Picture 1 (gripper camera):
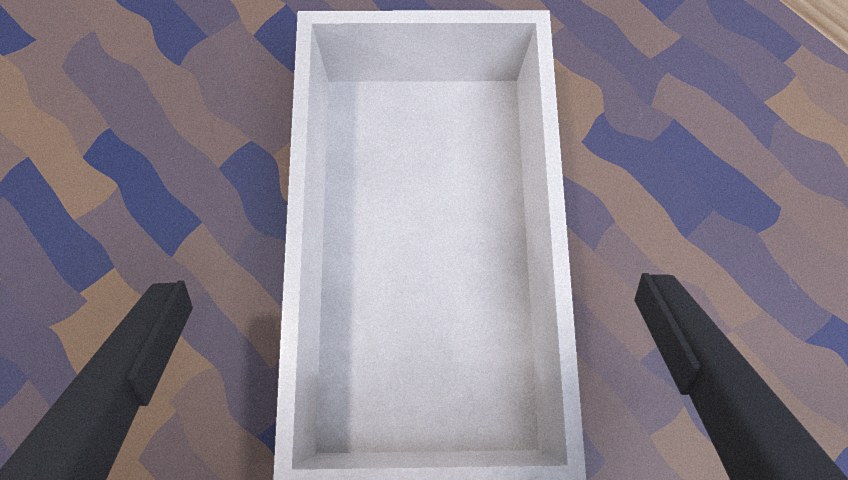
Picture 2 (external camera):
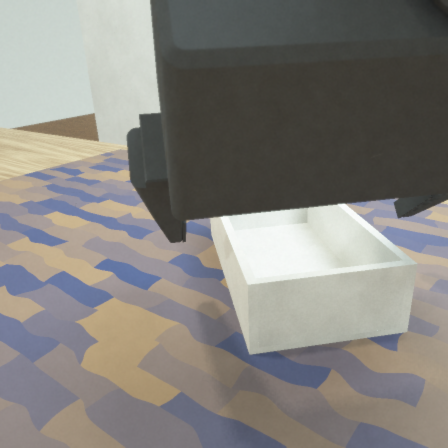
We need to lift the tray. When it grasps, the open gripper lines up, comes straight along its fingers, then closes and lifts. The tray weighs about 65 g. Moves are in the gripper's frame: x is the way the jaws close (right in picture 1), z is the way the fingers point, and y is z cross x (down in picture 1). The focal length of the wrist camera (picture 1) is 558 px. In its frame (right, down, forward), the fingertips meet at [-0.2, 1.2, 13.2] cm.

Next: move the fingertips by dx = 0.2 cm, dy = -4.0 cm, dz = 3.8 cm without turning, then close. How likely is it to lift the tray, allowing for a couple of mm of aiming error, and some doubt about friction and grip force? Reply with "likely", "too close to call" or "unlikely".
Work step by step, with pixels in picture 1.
Open fingertips: [206, 72] and [629, 68]
Their height above the table: 4.5 cm
Way in: clear.
Between the pads: nothing. They close 1.0 cm to the side of it.
Answer: unlikely
